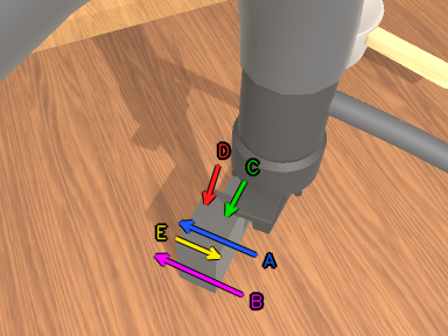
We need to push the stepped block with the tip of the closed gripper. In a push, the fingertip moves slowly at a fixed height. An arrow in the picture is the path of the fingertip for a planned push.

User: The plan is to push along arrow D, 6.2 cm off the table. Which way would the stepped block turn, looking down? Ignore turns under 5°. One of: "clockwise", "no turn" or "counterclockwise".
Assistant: counterclockwise
